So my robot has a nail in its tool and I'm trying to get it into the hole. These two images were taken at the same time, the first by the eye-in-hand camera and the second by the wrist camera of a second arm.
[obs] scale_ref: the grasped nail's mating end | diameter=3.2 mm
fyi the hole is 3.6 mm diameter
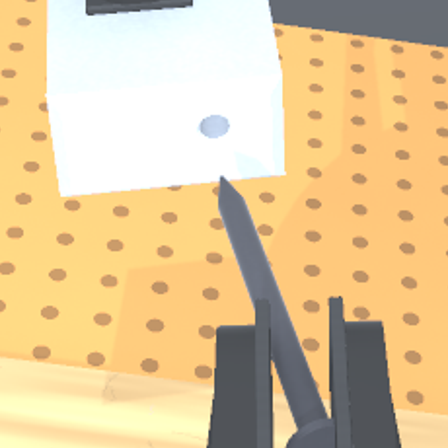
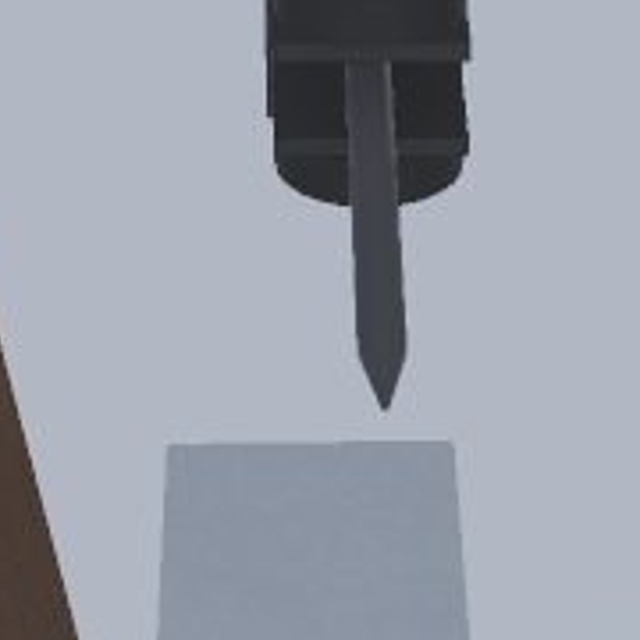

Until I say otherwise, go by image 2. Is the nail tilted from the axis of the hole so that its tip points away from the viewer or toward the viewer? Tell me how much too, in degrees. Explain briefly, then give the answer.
Tip at [385, 408]
30 mm back along its center line: [368, 87]
If it were straight, that would be at [371, 141]
The difference has a component of 57.4 px toward the viewer
At about 11.98 px/mm, that's 57.4 / 11.98 = 4.8 mm
Its back end leans asin(4.8 / 30) = 9° that way, so its tip points away from the viewer
Answer: 9° away

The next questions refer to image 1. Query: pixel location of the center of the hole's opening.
[214, 128]

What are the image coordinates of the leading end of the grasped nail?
[221, 177]

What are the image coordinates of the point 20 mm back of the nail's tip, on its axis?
[267, 301]

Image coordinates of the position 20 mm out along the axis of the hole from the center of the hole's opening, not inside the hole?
[228, 244]

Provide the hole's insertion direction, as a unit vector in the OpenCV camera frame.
[-0.13, -0.57, 0.81]

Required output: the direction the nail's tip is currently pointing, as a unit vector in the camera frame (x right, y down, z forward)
[-0.29, -0.55, 0.78]

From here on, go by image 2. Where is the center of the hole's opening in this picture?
[343, 537]

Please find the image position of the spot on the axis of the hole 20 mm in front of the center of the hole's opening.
[337, 329]

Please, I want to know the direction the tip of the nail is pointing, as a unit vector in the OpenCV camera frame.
[0.04, 0.68, -0.73]

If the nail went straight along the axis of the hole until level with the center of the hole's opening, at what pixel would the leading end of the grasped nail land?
[391, 537]

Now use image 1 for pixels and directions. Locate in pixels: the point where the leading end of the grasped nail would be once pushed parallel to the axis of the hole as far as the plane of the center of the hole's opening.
[213, 110]
